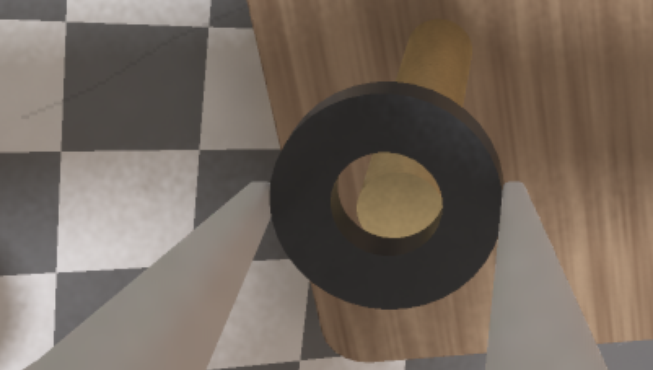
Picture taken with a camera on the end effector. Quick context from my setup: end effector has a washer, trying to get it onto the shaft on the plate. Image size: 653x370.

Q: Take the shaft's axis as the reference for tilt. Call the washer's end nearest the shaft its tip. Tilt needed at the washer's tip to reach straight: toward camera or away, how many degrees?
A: Toward, 7°
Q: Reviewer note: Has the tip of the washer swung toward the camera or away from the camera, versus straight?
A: The tip has swung 7° away from the camera.
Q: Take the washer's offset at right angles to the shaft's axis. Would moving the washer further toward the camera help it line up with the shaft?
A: No
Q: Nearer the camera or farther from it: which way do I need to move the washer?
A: Farther from it.
